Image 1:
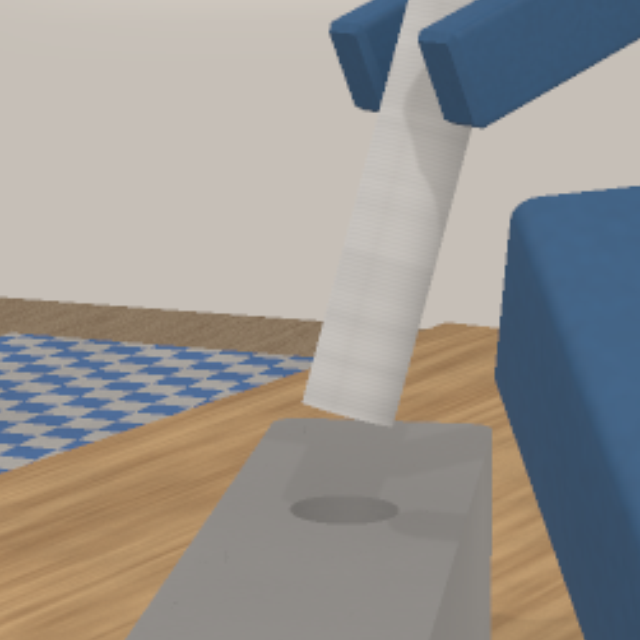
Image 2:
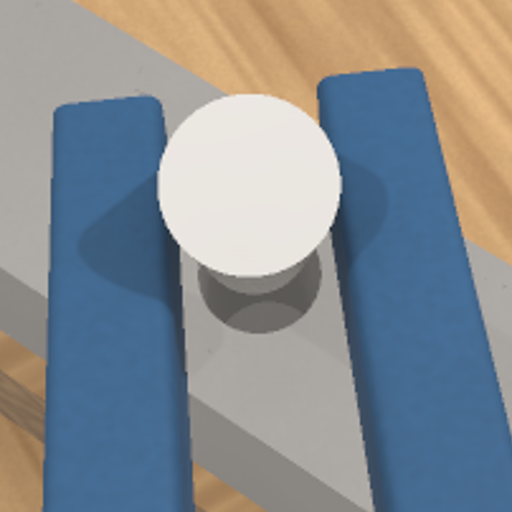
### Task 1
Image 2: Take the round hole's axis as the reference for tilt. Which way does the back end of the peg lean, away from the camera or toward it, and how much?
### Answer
Toward the camera, 18 degrees.
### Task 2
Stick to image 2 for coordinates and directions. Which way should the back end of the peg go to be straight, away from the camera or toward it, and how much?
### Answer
Away from the camera, 18 degrees.
